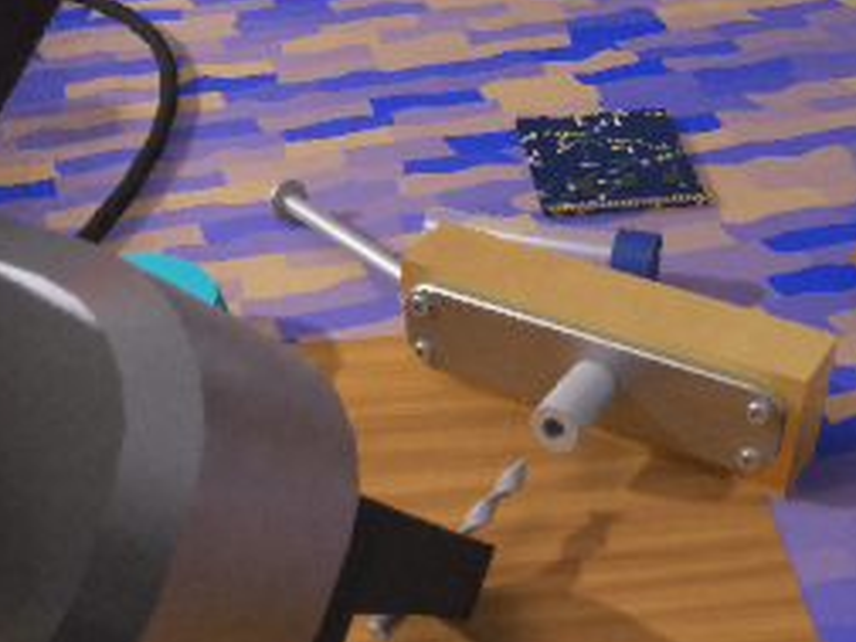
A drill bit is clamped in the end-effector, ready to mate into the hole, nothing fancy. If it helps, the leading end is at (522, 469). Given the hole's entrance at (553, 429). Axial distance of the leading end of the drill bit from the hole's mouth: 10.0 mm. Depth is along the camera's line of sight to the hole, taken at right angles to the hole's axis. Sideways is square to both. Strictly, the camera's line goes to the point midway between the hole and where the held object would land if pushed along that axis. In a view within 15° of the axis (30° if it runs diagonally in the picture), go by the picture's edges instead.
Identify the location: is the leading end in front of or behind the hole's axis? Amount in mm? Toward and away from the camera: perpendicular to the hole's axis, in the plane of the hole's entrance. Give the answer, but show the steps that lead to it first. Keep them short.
Leading end at (522, 469), hole at (553, 429)
Gap along the axis ≈ 10.0 mm
Pushed straight in, it lands at (543, 445)
Its miss has a component of 18.5 px away from the viewer
Scale that way ≈ 3.09 px/mm
Offset = 18.5 / 3.09 = 6.0 mm
So: behind, 6.0 mm
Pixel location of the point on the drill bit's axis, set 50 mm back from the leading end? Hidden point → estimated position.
(403, 603)
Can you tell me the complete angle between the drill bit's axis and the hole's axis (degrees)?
1 deg
